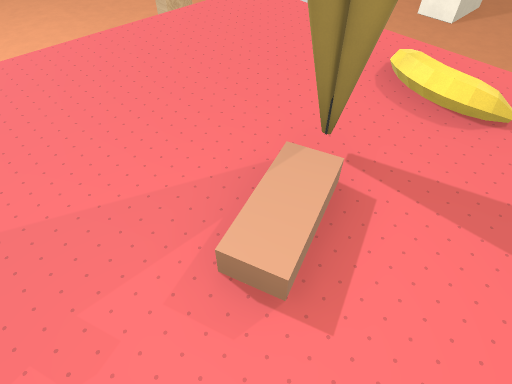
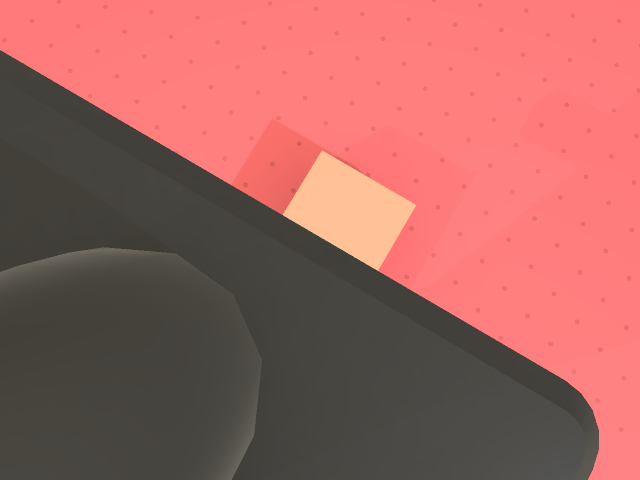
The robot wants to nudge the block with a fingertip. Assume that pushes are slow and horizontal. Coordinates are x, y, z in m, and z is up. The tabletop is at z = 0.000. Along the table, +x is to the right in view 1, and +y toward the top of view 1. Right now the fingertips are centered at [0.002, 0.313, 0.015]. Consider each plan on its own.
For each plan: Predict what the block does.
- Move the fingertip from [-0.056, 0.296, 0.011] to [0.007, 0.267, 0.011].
It slides, and turns clockwise by about 45° (seen from above).
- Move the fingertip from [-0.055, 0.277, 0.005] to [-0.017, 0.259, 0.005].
It slides, and turns clockwise by about 30° (seen from above).
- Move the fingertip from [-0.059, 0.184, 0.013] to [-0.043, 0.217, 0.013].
It slides along with almost no turn.
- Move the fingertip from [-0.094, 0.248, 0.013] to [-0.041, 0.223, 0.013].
It slides, and turns counterclockwise by about 20° (seen from above).
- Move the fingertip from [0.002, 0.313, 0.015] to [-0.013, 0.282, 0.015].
It slides along with almost no turn.
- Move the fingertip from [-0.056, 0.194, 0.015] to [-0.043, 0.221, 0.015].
It slides along with almost no turn.
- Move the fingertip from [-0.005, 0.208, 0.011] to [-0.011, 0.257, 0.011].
It slides, and turns counterclockwise by about 10° (seen from above).
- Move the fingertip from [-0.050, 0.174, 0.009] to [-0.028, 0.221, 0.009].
It slides, and turns counterclockwise by about 5° (seen from above).
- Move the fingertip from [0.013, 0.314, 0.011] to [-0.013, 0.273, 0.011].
It slides along with almost no turn.
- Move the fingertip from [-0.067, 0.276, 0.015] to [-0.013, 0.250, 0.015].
It slides, and turns clockwise by about 25° (seen from above).
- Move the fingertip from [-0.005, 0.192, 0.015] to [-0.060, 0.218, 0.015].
It slides, and turns clockwise by about 35° (seen from above).
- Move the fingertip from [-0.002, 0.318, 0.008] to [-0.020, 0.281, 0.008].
It slides along with almost no turn.
